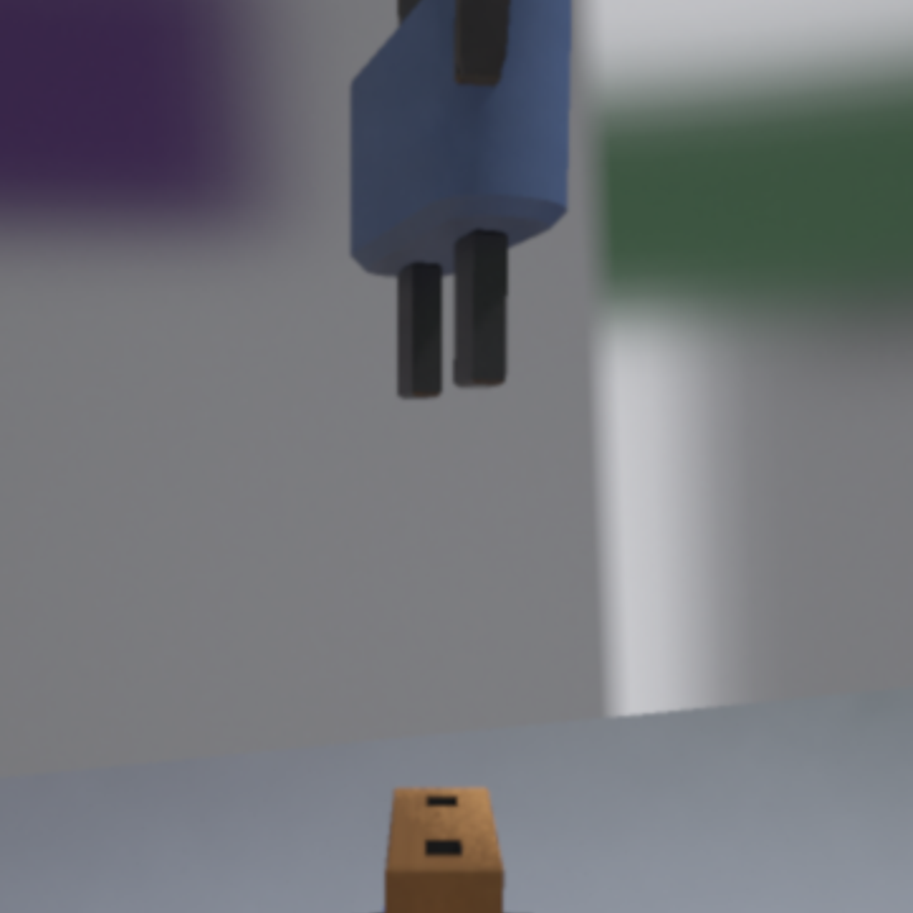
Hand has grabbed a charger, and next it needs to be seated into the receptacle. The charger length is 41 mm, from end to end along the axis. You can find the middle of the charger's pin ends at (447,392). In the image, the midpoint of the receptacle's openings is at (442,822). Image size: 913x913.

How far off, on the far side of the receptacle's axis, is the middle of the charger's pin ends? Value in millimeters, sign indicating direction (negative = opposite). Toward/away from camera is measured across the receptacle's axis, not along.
-4

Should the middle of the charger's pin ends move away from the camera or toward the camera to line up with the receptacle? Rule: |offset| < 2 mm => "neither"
Away

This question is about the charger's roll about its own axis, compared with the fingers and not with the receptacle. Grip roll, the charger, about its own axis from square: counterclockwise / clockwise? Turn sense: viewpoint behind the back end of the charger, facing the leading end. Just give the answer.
Counterclockwise

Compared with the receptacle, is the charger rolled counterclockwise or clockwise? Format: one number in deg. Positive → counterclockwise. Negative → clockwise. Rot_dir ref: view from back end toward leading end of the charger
18

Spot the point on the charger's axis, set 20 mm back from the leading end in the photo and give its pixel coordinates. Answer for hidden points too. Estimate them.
(448,220)

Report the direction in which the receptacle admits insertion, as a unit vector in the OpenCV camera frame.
[-0.02, 0.99, 0.12]

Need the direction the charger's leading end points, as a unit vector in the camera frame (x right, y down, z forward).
[-0.02, 0.99, 0.12]

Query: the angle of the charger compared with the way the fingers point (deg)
0

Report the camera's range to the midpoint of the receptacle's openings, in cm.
16.1 cm

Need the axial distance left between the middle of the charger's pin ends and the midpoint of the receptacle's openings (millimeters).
54

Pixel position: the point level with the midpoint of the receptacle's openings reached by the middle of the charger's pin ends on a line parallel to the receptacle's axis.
(442,830)

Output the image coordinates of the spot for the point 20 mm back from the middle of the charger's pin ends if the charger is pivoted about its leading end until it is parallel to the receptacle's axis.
(448,220)
